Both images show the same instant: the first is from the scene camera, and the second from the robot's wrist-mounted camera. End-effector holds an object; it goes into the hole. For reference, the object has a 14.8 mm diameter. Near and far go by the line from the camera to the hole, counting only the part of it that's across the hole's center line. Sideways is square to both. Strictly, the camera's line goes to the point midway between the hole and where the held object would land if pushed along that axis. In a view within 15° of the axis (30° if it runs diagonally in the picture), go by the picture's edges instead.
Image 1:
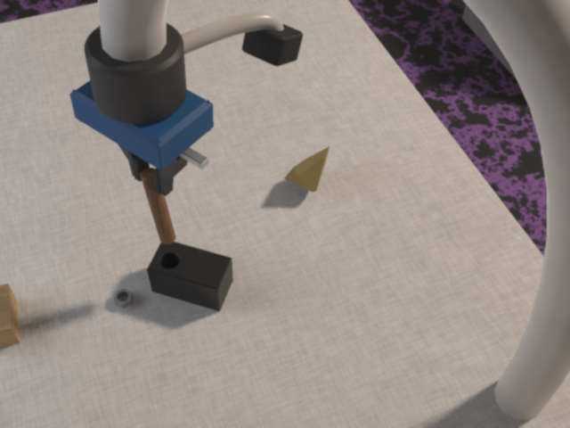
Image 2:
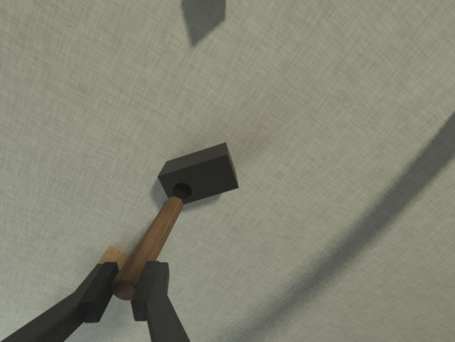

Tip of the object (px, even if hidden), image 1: [168, 239]
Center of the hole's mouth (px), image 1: [169, 260]
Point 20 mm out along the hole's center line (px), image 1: [167, 248]
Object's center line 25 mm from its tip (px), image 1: [162, 220]
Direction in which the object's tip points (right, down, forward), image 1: [0.06, 0.67, 0.74]
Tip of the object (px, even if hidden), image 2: [175, 203]
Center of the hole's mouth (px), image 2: [182, 191]
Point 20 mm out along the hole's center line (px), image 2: [178, 202]
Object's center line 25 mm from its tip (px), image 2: [164, 221]
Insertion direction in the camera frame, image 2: [-0.04, -0.40, 0.91]
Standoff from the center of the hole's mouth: 29.0 mm
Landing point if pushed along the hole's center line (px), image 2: [180, 187]
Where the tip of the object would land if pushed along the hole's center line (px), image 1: [171, 256]
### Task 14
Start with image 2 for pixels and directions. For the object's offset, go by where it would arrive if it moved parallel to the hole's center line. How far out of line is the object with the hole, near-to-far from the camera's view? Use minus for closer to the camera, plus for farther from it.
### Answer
-3.4 mm
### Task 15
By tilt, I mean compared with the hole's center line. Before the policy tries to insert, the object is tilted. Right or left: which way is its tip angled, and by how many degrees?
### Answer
Right, 7.2 degrees
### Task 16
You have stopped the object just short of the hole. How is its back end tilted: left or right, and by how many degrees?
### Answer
Left, 7.2°
